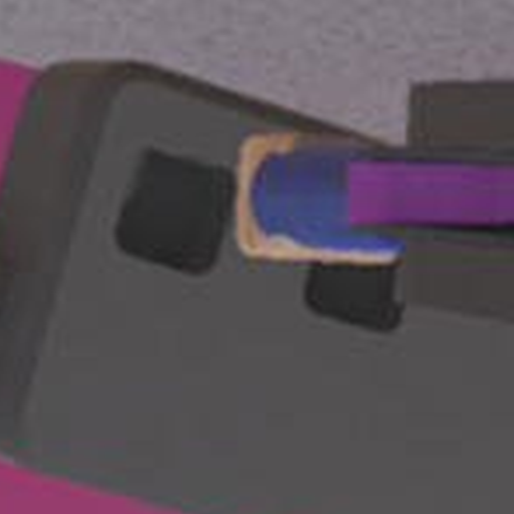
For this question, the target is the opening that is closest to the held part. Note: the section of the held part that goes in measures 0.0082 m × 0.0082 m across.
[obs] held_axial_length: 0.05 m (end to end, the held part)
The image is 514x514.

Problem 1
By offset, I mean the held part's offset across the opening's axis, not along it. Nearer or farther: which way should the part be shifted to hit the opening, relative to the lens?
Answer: Farther
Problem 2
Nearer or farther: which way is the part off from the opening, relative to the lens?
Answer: Nearer
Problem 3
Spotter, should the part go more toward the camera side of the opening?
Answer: No
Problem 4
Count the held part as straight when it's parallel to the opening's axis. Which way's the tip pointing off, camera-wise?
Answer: Away from the camera.
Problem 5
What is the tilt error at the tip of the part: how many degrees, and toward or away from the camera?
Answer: 2° away from the camera
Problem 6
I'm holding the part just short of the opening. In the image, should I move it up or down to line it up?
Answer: down
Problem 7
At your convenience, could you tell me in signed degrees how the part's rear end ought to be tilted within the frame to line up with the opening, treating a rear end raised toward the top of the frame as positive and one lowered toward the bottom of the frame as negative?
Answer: -2°
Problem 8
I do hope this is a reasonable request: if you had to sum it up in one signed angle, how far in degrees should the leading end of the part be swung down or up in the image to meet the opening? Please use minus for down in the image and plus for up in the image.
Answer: +2°
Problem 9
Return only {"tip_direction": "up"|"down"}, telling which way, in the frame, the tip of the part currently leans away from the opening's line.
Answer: {"tip_direction": "down"}
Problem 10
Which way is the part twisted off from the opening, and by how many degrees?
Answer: Counterclockwise, 13°
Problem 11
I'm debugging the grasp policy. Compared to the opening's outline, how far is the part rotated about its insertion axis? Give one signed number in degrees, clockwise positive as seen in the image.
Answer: -13°
